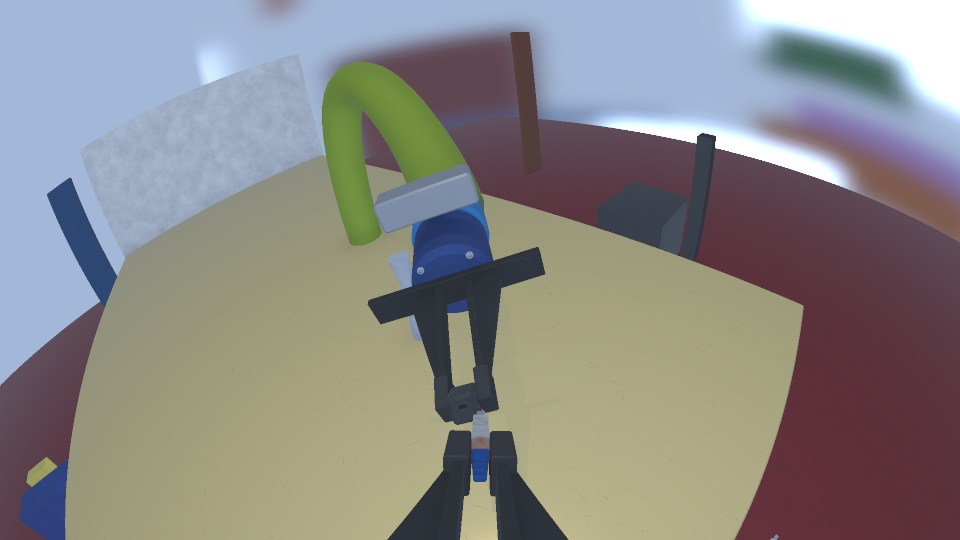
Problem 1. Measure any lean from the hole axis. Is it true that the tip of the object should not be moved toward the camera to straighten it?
No

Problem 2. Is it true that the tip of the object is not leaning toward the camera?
Yes

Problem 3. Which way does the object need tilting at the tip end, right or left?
Right

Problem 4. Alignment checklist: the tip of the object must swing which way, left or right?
right

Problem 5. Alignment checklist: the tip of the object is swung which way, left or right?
left

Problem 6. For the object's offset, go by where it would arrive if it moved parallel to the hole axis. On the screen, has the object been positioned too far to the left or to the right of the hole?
It has been positioned too far to the right.

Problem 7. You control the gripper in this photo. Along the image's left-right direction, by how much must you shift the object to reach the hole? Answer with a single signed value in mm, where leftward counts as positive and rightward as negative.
+9 mm
